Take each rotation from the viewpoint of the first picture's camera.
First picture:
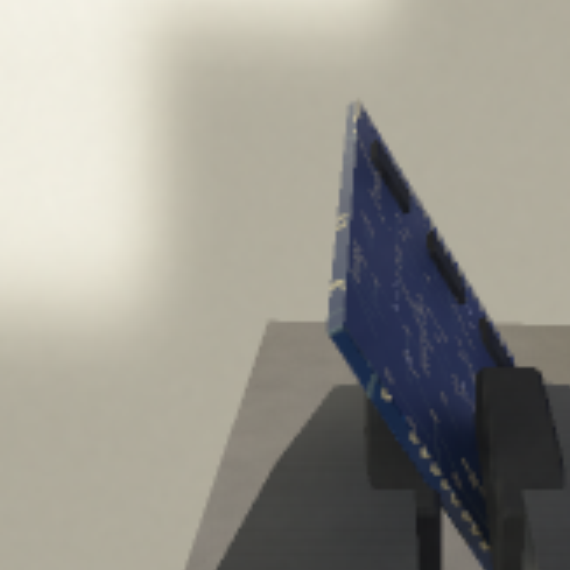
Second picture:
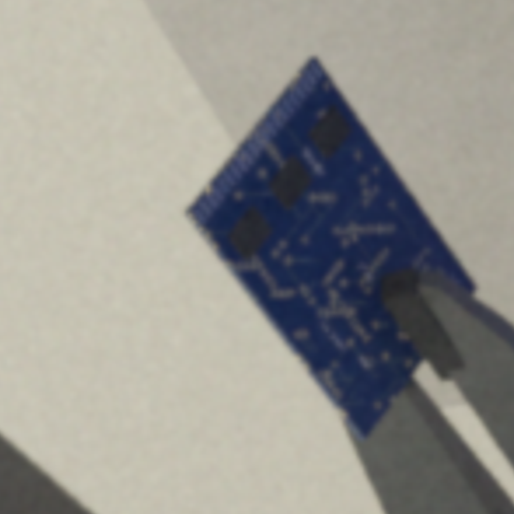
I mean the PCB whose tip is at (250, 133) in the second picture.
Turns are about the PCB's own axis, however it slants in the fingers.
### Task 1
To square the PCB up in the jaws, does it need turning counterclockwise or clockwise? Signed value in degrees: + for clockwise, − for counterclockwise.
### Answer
+30
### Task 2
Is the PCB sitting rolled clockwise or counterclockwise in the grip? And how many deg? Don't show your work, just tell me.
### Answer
30° counterclockwise
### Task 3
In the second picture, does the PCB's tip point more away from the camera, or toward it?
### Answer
Toward
